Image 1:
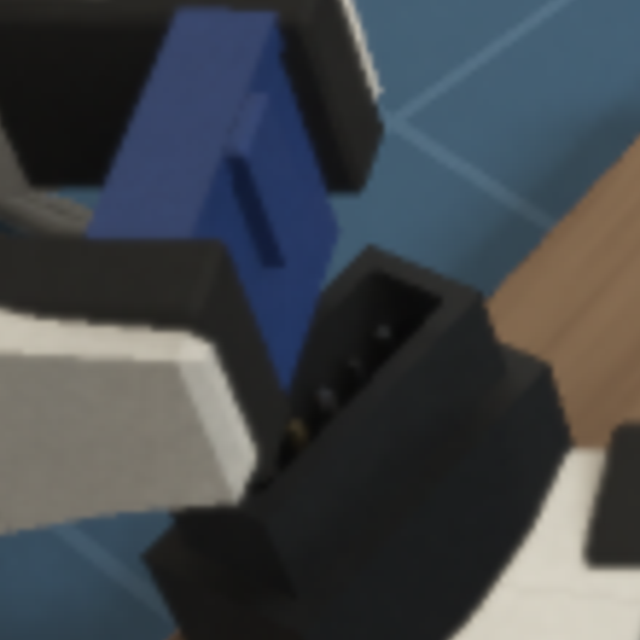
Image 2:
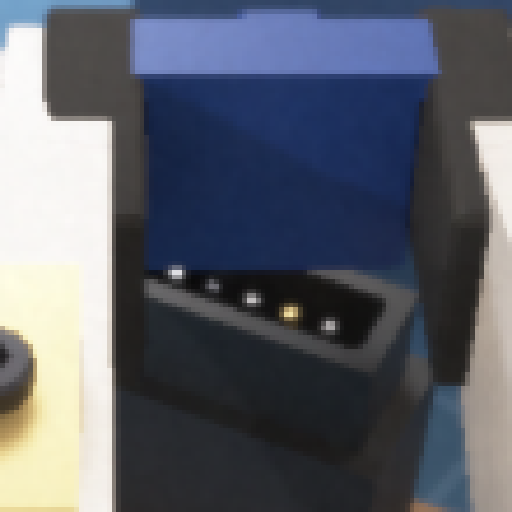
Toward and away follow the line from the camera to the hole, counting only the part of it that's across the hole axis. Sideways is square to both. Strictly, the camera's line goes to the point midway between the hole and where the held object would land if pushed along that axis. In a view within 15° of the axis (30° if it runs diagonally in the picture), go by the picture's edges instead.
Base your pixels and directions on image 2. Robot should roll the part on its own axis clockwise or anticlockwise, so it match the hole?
clockwise
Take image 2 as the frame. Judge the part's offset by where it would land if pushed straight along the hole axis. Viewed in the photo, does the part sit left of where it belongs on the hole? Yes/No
No
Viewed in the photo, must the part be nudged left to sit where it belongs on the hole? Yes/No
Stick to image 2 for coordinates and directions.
Yes
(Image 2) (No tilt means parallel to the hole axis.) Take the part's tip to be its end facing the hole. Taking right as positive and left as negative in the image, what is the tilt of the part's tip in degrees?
2.0°
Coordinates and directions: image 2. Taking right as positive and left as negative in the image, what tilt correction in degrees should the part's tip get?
-2.0°
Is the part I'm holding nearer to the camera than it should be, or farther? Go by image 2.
It's nearer than it should be.
